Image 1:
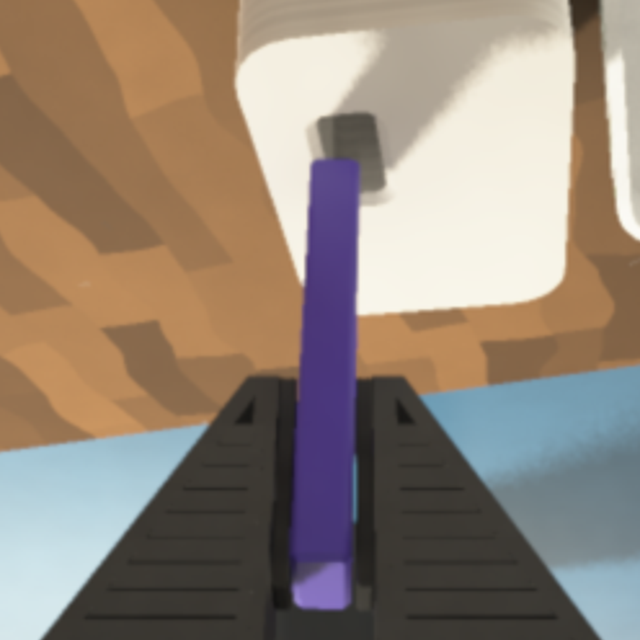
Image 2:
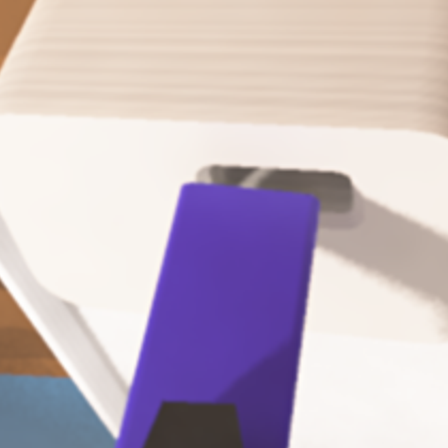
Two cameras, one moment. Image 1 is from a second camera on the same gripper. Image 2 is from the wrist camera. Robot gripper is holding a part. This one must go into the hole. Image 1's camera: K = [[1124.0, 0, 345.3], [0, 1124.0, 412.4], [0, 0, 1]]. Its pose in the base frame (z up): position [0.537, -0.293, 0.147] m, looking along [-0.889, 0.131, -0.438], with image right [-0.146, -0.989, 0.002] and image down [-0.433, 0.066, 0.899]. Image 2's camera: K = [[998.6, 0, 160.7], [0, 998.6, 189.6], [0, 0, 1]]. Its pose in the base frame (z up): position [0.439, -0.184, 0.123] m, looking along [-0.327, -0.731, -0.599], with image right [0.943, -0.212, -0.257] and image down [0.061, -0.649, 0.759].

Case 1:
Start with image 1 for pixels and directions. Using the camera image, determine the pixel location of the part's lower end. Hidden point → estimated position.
(335, 195)

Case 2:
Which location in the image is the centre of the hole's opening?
(352, 163)

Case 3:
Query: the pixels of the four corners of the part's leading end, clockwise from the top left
(315, 158), (354, 159), (353, 228), (318, 228)

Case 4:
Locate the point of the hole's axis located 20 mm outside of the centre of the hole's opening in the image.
(353, 285)

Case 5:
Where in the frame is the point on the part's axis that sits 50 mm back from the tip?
(323, 524)

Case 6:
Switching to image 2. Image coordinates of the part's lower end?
(250, 202)

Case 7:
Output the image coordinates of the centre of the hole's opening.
(279, 197)

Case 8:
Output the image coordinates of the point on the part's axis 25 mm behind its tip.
(215, 388)

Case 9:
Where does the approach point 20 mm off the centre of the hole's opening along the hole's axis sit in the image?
(244, 337)

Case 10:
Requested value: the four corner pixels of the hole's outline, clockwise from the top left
(203, 171), (349, 180), (354, 223), (215, 213)

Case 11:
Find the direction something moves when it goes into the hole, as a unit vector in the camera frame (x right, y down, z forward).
[0.26, -0.76, 0.60]

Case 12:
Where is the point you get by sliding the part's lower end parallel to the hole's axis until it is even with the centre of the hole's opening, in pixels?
(255, 181)

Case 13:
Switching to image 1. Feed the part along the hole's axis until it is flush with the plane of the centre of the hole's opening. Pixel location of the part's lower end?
(335, 176)

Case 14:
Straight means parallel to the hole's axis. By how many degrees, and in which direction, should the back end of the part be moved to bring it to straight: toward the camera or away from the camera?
4°, away from the camera

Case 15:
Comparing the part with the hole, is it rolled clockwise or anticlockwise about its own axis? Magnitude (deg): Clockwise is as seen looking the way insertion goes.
Clockwise, 8°

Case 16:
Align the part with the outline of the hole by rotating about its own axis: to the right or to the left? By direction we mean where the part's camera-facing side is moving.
Left

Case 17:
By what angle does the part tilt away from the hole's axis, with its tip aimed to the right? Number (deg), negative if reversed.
1

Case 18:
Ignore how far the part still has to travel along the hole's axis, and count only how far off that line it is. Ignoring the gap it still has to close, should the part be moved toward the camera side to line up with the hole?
Yes

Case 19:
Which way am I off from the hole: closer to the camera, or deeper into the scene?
Deeper into the scene.

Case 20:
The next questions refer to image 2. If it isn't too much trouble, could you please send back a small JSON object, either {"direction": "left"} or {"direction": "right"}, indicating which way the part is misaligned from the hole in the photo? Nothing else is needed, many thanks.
{"direction": "left"}
